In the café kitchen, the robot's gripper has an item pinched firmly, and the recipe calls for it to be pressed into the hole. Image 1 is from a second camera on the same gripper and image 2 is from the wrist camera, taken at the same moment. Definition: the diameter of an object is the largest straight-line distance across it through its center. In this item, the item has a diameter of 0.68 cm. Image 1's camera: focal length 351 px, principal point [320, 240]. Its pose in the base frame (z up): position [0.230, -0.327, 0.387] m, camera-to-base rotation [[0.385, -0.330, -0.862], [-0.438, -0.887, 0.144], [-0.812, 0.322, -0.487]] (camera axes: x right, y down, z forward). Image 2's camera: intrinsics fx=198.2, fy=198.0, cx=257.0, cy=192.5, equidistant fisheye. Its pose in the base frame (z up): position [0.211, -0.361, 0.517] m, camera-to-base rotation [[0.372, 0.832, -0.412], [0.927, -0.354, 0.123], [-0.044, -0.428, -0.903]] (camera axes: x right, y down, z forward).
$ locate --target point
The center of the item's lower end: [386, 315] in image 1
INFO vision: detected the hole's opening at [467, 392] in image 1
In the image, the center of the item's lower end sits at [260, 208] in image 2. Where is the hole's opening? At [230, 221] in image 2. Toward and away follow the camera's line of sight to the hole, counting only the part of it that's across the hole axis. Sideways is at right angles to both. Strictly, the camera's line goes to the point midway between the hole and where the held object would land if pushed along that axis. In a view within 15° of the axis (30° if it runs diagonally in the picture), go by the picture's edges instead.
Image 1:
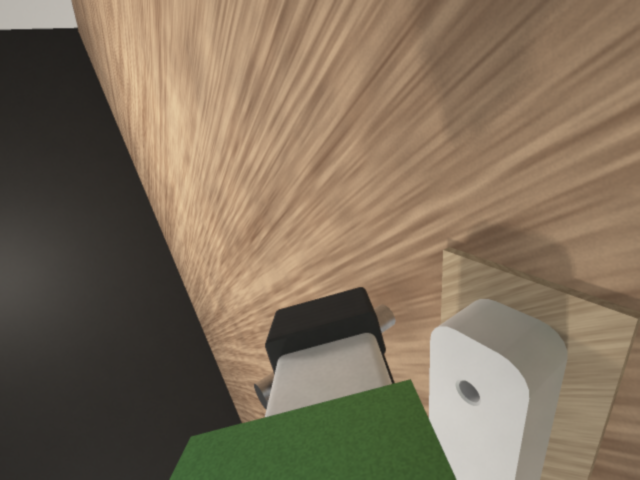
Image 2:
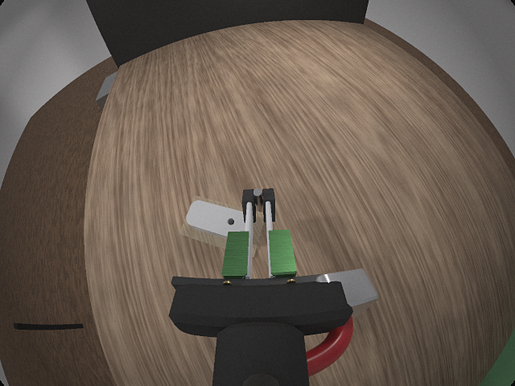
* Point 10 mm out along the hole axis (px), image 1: [447, 410]
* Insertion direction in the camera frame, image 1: [0.81, -0.32, 0.49]
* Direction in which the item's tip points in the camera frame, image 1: [0.79, -0.35, 0.50]
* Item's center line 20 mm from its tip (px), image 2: [259, 201]
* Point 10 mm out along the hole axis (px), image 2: [229, 218]
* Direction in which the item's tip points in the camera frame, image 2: [0.07, 0.40, 0.91]
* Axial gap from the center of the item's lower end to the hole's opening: 17.0 mm
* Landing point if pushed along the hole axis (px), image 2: [260, 214]
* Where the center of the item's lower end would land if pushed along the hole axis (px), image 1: [425, 292]
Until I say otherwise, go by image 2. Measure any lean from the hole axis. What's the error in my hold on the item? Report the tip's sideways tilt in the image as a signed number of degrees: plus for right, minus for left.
2°
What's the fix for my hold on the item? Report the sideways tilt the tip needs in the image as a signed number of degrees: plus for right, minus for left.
-2°
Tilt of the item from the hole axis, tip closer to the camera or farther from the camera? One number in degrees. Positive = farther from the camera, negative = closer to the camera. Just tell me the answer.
1
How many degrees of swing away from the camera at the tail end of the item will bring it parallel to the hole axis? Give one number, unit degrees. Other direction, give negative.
1
